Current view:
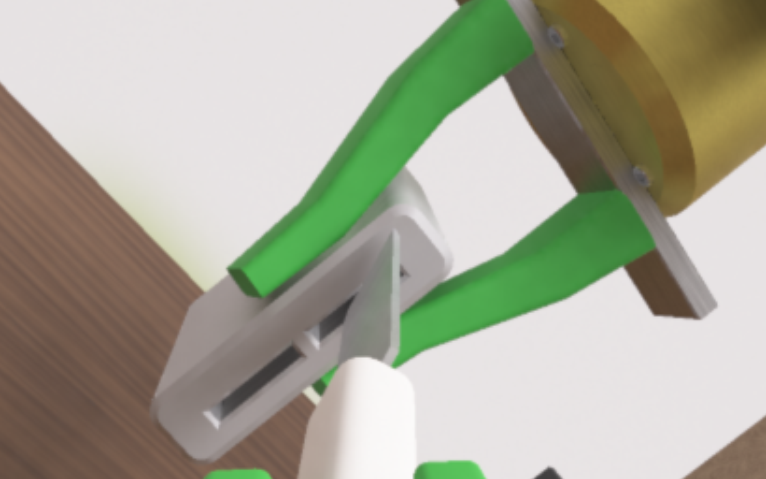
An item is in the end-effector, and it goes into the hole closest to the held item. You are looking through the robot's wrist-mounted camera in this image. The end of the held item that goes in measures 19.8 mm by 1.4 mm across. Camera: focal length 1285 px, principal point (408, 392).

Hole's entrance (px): (356, 304)
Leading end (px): (372, 269)
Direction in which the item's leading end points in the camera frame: [-0.01, -0.34, 0.94]
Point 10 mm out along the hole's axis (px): (357, 317)
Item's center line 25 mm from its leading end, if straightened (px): (377, 301)
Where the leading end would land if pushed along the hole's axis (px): (372, 269)

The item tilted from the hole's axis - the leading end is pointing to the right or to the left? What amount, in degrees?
Right, 3.3°

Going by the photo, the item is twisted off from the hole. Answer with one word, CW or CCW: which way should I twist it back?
CW

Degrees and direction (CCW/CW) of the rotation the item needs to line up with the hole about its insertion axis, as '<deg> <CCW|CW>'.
22.8 CW

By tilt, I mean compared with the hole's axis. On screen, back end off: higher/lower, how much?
Lower, 2.1°

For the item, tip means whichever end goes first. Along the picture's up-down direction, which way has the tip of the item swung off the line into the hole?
Upward

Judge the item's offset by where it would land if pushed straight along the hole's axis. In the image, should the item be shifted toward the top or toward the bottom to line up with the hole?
Toward the bottom
